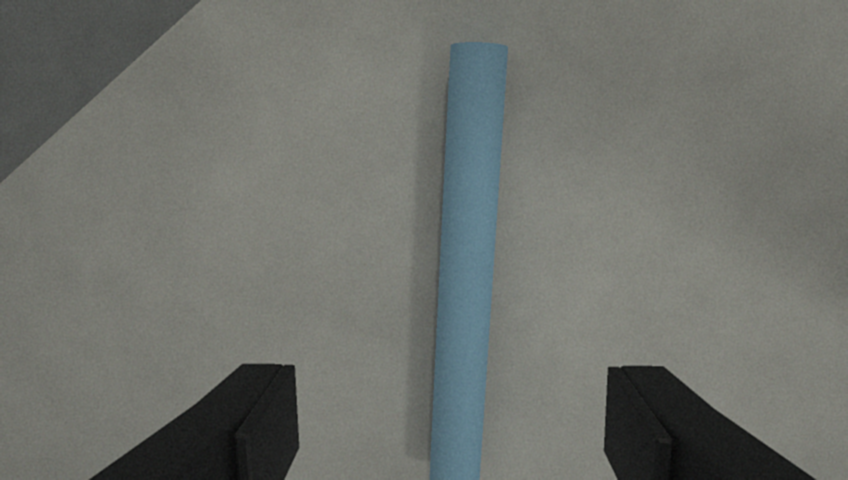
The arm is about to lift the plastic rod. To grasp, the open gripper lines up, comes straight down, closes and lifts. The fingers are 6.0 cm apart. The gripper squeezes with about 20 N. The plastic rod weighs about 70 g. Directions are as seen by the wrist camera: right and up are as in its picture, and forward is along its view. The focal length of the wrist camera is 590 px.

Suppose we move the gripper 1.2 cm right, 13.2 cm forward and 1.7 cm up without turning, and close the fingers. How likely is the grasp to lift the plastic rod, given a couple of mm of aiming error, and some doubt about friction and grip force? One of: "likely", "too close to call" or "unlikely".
too close to call

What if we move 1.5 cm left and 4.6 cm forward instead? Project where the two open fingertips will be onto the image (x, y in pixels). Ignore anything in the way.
(280, 359) and (498, 360)

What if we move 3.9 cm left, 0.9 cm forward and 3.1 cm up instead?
(124, 250) and (405, 249)

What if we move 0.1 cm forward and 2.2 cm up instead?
(298, 293) and (603, 293)
